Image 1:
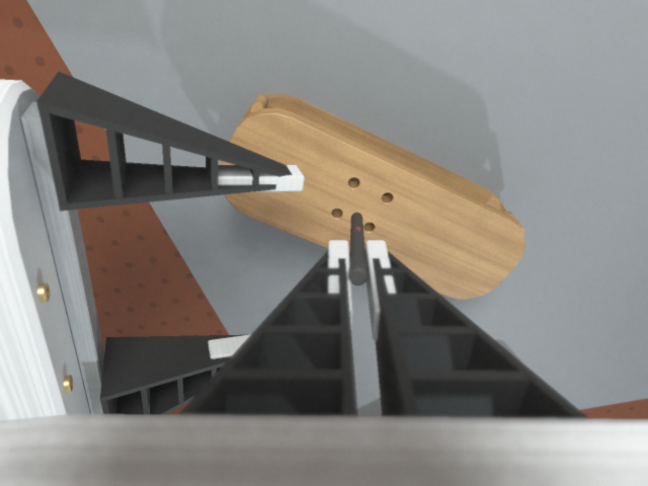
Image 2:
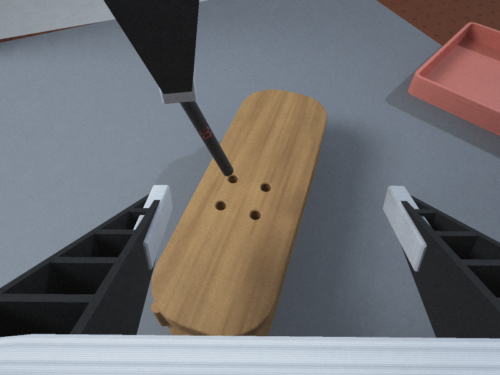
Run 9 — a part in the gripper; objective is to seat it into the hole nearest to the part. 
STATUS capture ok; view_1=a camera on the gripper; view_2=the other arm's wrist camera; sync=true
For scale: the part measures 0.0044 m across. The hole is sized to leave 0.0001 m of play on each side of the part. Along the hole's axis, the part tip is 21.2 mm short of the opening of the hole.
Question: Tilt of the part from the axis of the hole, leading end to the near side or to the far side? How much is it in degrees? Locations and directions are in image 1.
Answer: far side, 17.2 degrees
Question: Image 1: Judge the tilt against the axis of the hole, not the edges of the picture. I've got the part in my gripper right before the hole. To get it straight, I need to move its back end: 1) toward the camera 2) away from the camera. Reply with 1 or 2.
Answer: 2
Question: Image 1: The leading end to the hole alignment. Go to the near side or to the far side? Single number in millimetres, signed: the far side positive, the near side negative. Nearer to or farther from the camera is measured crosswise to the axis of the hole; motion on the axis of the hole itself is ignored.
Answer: -4.3
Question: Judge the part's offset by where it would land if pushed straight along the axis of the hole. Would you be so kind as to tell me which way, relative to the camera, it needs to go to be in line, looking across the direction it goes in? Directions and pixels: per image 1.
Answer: Toward the camera
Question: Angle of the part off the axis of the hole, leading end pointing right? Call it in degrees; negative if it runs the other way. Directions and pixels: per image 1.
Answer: 1.0
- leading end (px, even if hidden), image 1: (356, 217)
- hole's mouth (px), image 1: (353, 183)
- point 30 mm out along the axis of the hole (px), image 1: (357, 219)
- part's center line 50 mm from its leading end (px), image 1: (357, 258)
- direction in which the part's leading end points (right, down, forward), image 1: [0.07, -0.27, 0.96]
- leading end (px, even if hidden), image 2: (228, 172)
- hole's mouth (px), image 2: (220, 205)
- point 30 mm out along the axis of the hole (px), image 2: (216, 158)
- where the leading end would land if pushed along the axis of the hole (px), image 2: (230, 203)
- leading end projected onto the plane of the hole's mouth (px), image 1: (354, 192)
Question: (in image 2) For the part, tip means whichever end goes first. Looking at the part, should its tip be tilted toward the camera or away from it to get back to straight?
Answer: toward
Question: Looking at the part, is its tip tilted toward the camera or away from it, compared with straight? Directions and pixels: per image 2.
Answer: away
